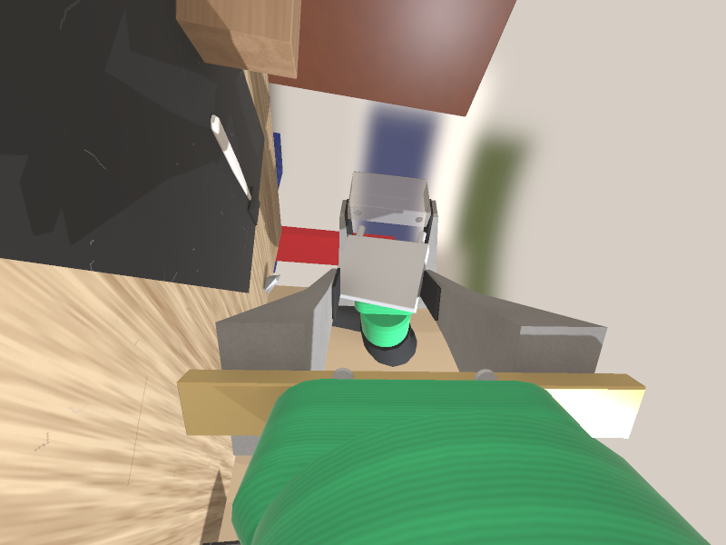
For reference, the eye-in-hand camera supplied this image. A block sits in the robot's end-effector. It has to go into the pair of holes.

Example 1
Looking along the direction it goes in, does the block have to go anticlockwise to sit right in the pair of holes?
No
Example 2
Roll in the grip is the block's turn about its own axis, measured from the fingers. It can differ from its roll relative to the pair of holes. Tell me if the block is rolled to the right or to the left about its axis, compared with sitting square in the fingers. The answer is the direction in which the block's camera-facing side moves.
Left
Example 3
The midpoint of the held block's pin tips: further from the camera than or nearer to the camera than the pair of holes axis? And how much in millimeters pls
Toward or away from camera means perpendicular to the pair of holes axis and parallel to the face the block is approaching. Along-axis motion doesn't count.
Further, 4 mm
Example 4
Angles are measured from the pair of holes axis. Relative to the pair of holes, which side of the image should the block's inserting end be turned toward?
Left
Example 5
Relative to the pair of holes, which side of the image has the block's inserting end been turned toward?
Right
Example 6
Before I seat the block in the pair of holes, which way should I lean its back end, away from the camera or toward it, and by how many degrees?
Toward the camera, by 16 degrees.
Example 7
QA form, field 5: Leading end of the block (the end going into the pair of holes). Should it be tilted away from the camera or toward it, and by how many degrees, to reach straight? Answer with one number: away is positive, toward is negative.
16°
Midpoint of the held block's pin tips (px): (391, 229)
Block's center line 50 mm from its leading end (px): (371, 301)
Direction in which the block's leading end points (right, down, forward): [0.27, -0.91, 0.31]
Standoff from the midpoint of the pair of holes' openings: 8 mm
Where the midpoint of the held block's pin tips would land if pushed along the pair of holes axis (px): (391, 220)
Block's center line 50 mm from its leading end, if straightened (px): (390, 294)
